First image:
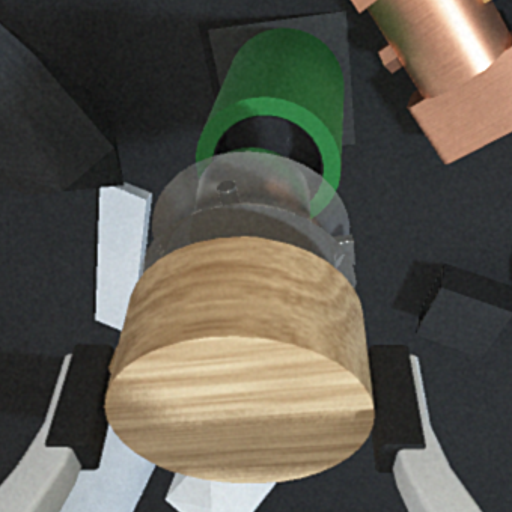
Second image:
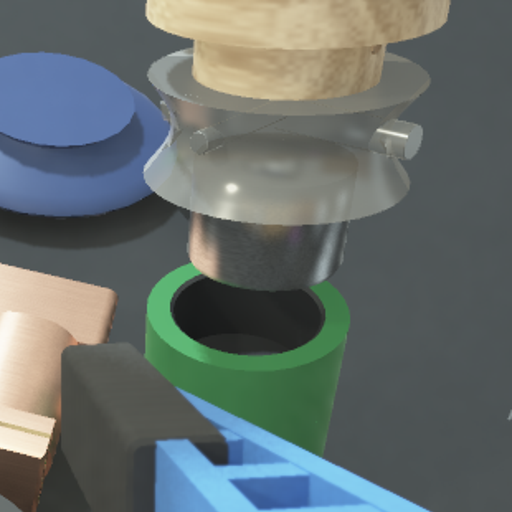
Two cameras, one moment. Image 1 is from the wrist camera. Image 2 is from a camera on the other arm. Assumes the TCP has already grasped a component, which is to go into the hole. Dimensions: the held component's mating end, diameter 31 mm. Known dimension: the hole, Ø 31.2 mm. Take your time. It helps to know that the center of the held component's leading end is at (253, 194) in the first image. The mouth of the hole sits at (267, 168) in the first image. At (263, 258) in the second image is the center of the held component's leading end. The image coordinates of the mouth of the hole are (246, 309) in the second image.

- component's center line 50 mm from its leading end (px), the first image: (245, 331)
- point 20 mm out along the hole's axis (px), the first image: (259, 205)
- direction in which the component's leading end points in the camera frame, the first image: [0.02, -0.74, 0.67]
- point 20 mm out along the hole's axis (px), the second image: (256, 228)
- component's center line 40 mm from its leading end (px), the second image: (286, 60)
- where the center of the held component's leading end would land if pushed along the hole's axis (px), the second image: (256, 313)
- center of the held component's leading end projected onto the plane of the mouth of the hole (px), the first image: (259, 169)
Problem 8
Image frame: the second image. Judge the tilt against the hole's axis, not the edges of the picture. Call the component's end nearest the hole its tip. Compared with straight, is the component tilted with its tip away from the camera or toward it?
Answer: It's tilted with its tip toward the camera.
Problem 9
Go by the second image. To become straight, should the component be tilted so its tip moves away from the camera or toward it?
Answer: It should be tilted so its tip moves away from the camera.
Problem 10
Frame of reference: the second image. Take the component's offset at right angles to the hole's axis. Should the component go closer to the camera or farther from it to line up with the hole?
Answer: Farther
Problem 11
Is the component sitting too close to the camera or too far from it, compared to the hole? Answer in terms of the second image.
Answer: Too close
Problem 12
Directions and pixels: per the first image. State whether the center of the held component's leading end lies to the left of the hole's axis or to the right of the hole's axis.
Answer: left
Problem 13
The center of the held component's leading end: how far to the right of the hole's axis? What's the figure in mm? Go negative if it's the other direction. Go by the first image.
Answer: -2
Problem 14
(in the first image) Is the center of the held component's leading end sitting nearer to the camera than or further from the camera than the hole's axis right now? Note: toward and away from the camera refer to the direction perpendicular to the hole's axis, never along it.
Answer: further
